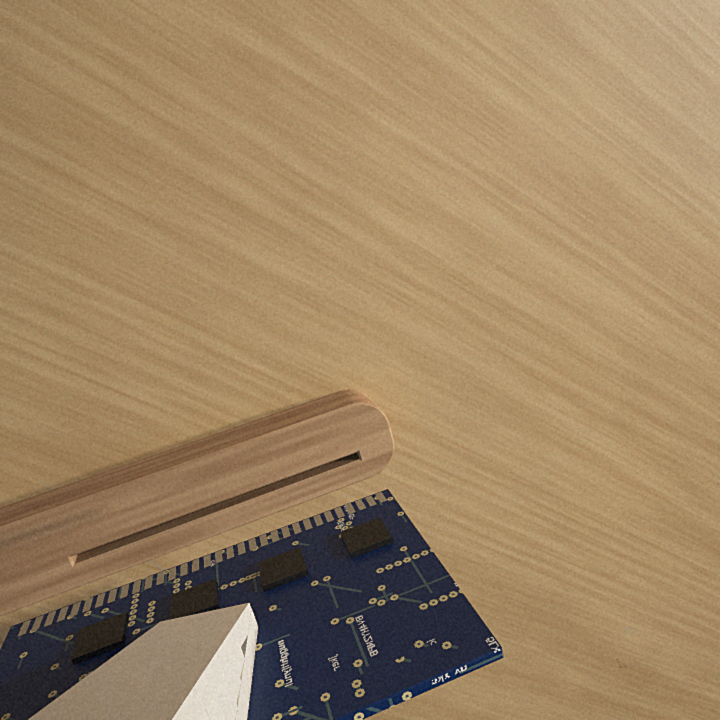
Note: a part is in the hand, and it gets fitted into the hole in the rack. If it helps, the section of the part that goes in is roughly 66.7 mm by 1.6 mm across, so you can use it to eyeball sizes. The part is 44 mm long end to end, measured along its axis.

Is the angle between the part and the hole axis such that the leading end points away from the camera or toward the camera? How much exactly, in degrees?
Toward, 0.2°
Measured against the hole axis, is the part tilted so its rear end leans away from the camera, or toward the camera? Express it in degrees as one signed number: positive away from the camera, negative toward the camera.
+0.2
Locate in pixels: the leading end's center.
[212, 556]
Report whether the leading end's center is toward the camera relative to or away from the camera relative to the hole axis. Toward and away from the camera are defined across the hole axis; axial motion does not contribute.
Toward
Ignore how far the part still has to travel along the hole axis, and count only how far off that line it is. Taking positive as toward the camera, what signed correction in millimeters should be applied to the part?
-6.1 mm
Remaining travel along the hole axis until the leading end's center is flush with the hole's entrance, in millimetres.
31.6 mm
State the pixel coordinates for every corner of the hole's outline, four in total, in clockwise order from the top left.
[74, 556], [354, 453], [356, 461], [78, 563]
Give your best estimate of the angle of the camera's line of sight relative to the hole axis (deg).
25.9°
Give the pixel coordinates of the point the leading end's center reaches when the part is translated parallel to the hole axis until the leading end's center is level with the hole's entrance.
[209, 482]
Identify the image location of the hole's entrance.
[222, 506]
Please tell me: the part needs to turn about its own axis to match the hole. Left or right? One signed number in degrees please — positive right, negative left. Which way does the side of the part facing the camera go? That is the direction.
-1.0
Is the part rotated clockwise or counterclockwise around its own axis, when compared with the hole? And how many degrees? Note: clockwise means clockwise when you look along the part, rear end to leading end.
Clockwise, 1.0°
